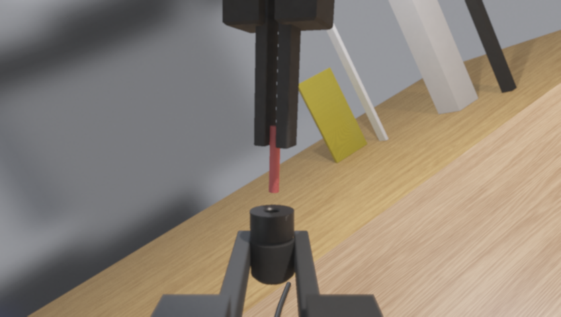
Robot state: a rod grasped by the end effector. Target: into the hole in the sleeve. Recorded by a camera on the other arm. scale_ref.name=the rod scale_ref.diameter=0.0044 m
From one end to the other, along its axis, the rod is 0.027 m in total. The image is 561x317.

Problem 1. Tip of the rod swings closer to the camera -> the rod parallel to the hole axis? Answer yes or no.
Yes
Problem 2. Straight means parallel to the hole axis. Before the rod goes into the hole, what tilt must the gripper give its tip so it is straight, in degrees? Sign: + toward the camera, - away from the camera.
+5°
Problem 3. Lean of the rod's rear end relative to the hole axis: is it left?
No
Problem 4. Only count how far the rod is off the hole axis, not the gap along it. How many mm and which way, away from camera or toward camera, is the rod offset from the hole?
26 mm away from the camera.
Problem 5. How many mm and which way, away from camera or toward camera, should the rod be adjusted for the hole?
26 mm toward the camera.
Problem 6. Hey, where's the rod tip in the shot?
(273,191)
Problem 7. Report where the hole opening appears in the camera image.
(271,210)
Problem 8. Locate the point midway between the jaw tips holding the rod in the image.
(275,145)
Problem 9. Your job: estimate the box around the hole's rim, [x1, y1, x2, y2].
[264, 208, 279, 212]
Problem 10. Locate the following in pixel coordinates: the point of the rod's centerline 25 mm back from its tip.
(275,132)
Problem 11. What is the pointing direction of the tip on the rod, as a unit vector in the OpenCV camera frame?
[-0.03, 0.98, 0.20]
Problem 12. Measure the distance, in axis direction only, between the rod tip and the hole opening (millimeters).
1 mm
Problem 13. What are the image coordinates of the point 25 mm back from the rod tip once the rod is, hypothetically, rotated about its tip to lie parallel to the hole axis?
(273,131)
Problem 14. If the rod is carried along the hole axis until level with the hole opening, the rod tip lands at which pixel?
(273,193)
